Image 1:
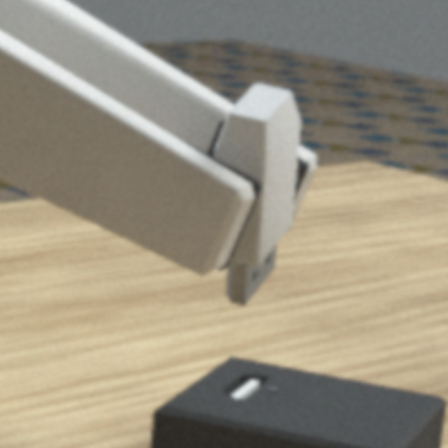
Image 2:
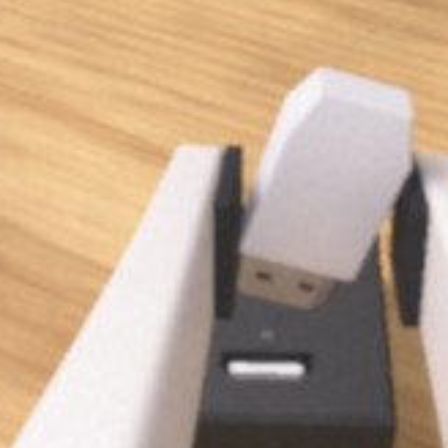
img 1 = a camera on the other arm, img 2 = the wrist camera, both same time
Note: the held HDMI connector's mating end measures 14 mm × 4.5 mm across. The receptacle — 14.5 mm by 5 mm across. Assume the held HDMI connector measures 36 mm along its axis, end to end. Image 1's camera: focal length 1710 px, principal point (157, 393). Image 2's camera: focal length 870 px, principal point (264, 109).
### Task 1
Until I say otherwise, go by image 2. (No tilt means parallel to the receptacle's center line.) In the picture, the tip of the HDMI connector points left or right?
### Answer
left
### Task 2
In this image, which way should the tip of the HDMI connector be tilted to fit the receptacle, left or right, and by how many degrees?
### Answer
Right, 17 degrees
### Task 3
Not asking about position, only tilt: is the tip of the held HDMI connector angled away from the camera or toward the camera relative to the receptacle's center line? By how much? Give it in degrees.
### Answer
5 degrees toward
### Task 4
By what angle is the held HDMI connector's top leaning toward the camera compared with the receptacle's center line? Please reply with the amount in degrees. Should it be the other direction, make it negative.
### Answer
-5
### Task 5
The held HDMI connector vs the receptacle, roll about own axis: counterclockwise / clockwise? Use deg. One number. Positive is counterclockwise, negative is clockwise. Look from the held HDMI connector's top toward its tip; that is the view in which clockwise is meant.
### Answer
-1
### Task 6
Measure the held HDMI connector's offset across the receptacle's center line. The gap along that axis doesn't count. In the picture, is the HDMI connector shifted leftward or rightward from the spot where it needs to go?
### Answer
It's shifted rightward.
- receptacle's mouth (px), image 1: (245, 385)
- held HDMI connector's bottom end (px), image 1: (248, 284)
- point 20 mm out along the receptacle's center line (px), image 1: (254, 277)
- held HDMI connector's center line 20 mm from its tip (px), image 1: (255, 185)
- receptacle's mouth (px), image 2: (266, 365)
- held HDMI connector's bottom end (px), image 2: (276, 290)
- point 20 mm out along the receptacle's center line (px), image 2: (266, 281)
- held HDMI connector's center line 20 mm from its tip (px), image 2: (322, 187)
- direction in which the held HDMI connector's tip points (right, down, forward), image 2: [-0.30, 0.79, 0.54]
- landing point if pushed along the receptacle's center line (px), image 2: (274, 368)
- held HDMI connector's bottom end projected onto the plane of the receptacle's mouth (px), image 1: (239, 386)
